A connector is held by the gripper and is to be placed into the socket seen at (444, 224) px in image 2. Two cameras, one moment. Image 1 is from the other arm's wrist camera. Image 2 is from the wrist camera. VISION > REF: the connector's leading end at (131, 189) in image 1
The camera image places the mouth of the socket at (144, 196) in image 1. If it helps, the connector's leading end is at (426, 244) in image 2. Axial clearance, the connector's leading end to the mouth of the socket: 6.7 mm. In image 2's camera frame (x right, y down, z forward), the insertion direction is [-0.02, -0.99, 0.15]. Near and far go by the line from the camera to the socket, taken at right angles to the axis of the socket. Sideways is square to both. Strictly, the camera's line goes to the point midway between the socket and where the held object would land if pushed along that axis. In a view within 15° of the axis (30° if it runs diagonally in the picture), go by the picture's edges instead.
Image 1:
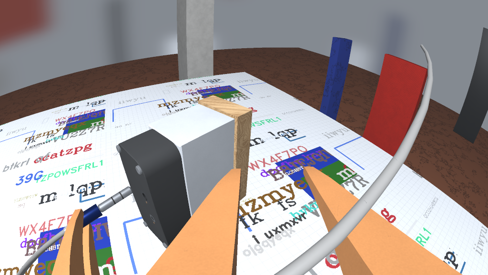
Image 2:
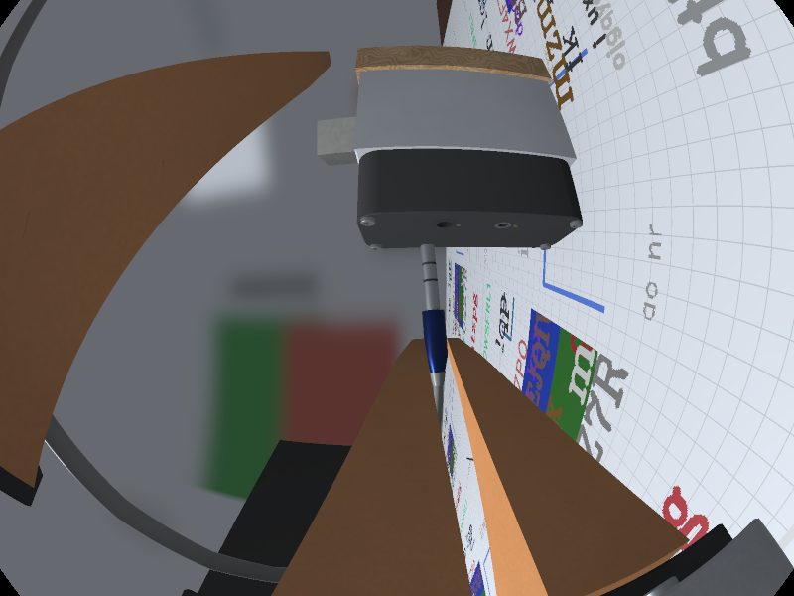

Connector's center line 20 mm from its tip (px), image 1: (109, 202)
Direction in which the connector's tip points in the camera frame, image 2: [-0.07, -0.99, 0.15]
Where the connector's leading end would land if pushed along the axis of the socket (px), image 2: (426, 230)
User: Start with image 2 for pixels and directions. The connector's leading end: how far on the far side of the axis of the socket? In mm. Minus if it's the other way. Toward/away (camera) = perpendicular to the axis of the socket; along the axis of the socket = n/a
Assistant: 6.3
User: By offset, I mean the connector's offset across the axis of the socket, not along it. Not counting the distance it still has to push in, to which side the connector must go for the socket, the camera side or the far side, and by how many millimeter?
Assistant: To the camera side, 6.3 mm.
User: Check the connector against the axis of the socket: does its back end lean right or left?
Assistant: Right
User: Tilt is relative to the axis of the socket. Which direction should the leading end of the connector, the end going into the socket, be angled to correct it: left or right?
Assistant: right
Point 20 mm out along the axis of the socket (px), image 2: (447, 268)
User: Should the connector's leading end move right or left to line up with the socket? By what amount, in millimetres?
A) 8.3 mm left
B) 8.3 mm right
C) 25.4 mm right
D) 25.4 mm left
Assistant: B
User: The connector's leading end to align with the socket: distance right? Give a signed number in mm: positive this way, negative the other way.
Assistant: 8.3
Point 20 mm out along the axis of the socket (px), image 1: (123, 209)
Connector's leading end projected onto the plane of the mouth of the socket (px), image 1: (138, 185)
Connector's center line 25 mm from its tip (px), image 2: (432, 299)
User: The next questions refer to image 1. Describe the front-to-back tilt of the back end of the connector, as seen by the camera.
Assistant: Leaning away from the camera
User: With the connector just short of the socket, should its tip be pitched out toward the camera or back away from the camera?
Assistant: Back away from the camera
